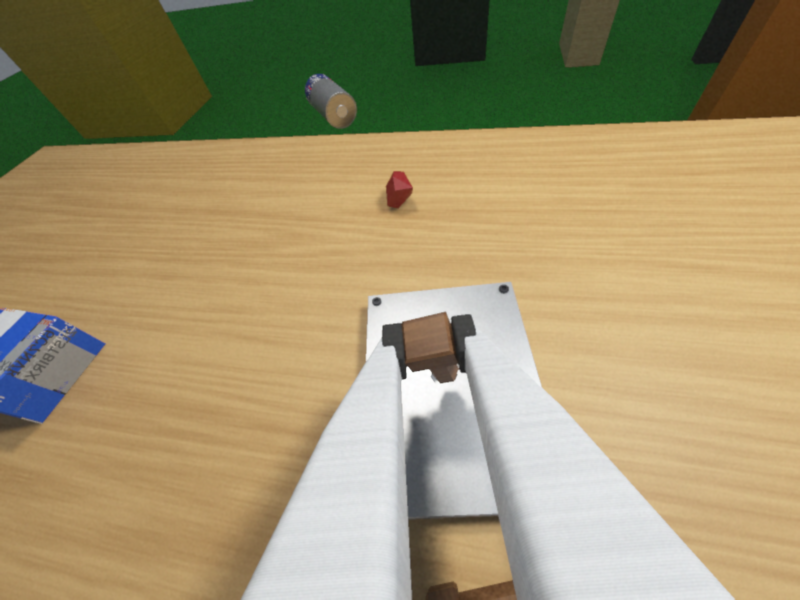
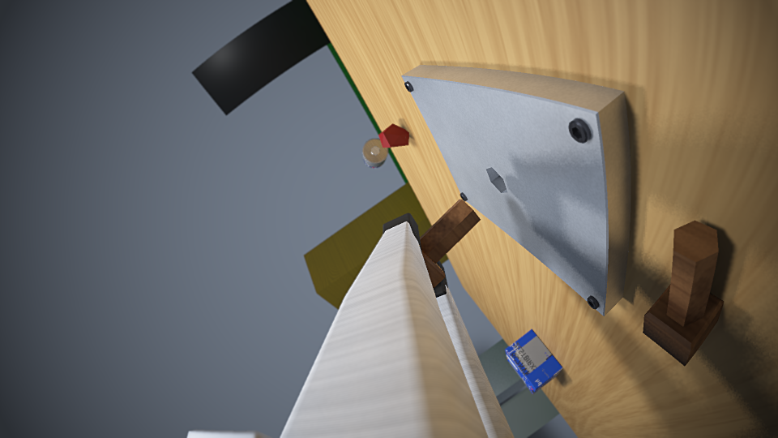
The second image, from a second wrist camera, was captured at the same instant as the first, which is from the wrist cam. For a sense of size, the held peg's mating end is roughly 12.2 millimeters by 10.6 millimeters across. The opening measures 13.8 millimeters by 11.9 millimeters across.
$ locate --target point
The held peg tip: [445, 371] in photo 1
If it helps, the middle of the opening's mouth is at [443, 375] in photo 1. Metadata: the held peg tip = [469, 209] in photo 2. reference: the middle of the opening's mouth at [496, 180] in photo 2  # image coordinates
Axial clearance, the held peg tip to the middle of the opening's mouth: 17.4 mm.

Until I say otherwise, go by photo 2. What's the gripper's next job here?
Tilt the held peg's tail end 9° up in the image and 6° towards the camera, pivoting on its tip. Twist it 2° clockwise, as seen from its tail end. Move the held peg 2.9 mm up in the image and 4.3 mm away from the camera. Then slide it straight in.
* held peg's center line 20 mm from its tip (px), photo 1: [434, 352]
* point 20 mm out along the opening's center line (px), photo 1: [442, 357]
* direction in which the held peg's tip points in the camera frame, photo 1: [0.31, 0.53, 0.79]
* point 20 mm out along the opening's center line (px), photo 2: [458, 208]
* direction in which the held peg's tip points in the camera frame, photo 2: [0.71, -0.70, -0.07]
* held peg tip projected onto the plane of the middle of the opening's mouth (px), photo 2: [504, 184]
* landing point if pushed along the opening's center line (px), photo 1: [445, 385]
